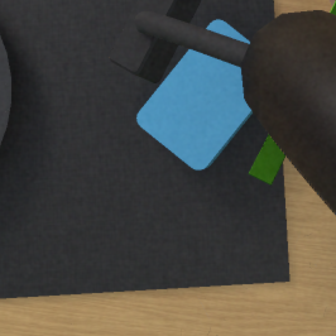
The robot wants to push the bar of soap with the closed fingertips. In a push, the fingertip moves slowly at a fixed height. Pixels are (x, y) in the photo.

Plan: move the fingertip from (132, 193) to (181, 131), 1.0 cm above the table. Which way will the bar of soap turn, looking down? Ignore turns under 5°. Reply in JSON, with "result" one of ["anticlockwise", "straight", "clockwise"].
{"result": "straight"}
